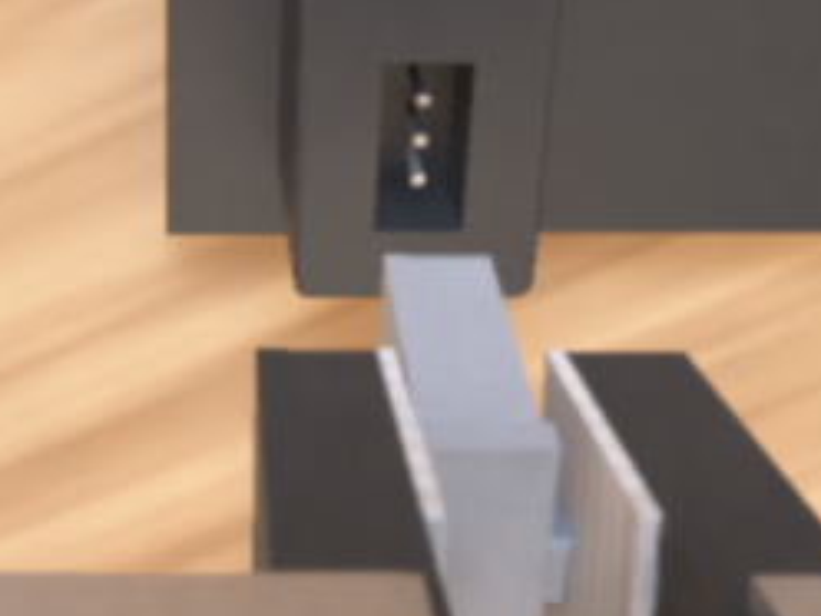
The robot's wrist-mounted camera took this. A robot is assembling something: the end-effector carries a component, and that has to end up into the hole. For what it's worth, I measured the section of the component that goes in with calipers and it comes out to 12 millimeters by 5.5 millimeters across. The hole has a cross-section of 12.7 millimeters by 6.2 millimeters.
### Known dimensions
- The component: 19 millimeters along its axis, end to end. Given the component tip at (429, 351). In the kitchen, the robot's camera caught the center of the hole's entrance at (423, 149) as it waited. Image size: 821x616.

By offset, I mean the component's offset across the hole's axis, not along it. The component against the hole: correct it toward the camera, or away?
away
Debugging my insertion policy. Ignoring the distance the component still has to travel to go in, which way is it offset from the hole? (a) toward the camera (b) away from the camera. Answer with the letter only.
a
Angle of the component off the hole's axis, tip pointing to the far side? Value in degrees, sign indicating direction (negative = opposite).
0
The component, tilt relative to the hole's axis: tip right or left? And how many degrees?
1 deg right
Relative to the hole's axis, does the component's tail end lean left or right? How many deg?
1 deg left
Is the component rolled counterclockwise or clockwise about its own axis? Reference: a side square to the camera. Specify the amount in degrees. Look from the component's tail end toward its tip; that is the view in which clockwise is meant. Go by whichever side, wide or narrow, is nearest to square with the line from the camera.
14 deg clockwise
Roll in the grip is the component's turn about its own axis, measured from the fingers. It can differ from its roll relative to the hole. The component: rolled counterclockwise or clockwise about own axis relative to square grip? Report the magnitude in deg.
0 deg
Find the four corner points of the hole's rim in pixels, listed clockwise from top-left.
(382, 62), (476, 62), (462, 232), (373, 232)
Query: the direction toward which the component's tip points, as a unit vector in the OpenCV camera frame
[-0.01, -0.43, 0.90]
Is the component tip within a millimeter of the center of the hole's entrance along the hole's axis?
No
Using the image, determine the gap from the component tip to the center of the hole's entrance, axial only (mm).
26
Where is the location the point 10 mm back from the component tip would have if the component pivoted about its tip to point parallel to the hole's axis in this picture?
(457, 459)
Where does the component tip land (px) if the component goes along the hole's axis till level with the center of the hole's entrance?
(375, 149)
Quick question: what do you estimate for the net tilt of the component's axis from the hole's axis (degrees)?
1
